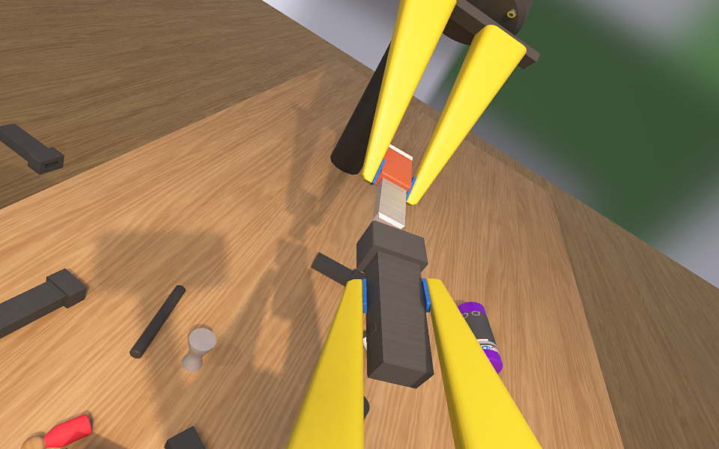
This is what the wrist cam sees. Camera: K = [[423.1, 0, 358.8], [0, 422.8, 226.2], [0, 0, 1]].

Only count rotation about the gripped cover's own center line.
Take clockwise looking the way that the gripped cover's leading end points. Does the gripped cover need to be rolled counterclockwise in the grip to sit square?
yes

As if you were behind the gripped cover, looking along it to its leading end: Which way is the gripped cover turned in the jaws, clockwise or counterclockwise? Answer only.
clockwise

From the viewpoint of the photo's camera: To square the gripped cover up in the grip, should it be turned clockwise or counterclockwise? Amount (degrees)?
counterclockwise, 26.7°

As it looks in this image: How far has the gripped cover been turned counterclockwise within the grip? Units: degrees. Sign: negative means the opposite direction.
-26.7
